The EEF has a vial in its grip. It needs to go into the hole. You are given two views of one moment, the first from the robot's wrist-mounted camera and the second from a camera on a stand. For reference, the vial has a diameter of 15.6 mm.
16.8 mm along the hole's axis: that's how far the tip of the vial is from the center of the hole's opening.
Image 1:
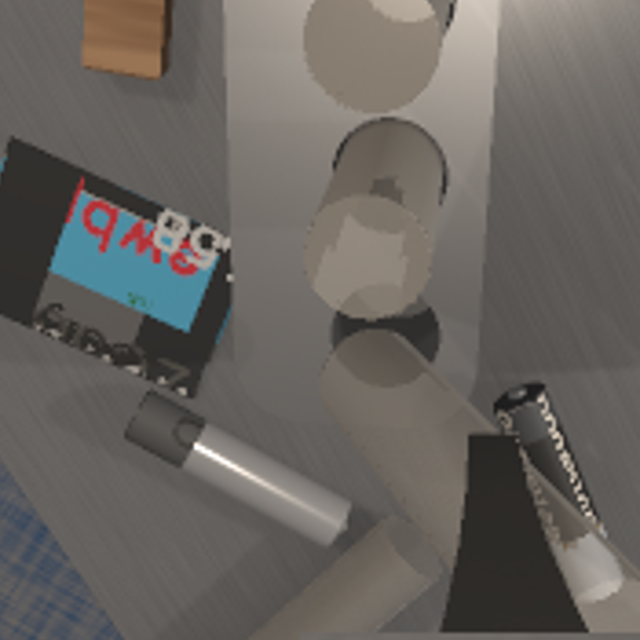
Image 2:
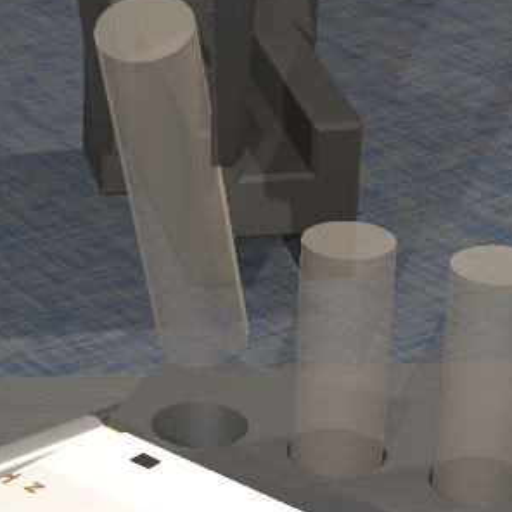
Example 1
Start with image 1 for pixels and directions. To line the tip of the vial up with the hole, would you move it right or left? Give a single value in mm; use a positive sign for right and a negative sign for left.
1.3
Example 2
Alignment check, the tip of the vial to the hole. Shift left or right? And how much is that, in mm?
1.3 mm right
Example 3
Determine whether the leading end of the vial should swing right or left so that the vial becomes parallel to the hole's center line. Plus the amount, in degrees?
24 degrees right
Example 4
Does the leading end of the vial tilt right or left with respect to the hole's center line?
left
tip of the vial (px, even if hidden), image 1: [368, 376]
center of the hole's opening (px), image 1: [385, 336]
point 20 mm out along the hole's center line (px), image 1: [375, 385]
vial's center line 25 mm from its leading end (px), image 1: [431, 448]
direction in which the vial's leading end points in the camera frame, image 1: [-0.37, -0.46, 0.80]
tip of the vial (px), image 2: [204, 336]
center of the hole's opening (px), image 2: [199, 424]
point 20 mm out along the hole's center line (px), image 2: [202, 323]
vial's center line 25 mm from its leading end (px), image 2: [185, 239]
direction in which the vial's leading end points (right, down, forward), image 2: [0.21, 0.65, 0.73]
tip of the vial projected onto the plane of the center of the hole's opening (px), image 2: [201, 421]
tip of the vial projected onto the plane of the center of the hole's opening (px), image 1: [376, 336]
